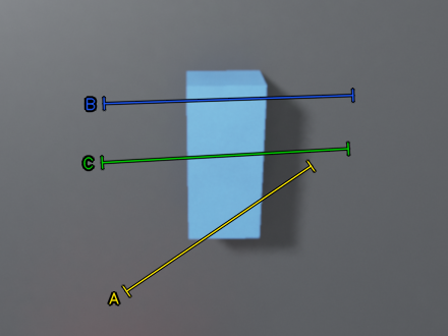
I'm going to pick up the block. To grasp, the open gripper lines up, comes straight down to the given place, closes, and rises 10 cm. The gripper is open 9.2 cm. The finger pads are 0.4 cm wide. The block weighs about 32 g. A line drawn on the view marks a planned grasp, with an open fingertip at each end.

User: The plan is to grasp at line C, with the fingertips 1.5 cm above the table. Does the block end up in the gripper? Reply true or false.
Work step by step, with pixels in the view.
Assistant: Open fingertips: (102, 162) and (348, 148)
Way in: clear.
The fingers overlap it by 0.7 cm from their tips.
Width at the pads: 2.7 cm
Once gripped, the pads press on it head-on.
Weight: about 32 g
Center of mass: (223, 156), 0.2 cm horizontally from the middle of where it's gripped
The pads can hold that.
Answer: true
